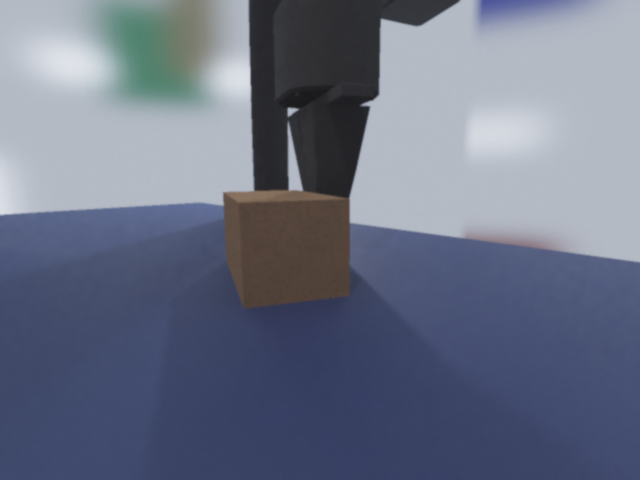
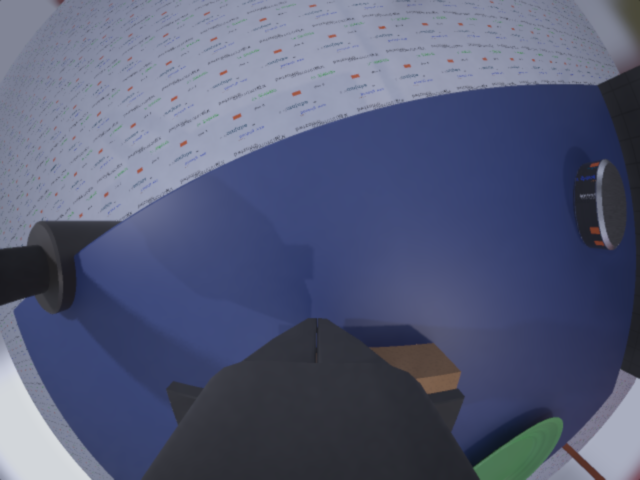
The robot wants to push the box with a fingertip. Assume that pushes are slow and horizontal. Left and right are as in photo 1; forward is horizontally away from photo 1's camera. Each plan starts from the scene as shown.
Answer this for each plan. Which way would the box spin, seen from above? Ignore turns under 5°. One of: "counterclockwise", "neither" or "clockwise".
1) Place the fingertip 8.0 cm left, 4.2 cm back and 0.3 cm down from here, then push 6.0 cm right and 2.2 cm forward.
clockwise
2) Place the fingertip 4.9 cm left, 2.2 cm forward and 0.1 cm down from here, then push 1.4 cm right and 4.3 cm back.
neither
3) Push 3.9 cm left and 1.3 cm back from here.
counterclockwise
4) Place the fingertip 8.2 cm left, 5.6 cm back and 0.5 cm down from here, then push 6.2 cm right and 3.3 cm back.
counterclockwise
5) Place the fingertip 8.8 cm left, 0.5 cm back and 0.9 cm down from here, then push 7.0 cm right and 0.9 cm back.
clockwise
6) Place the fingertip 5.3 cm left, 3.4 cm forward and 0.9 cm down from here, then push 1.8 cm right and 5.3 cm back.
neither
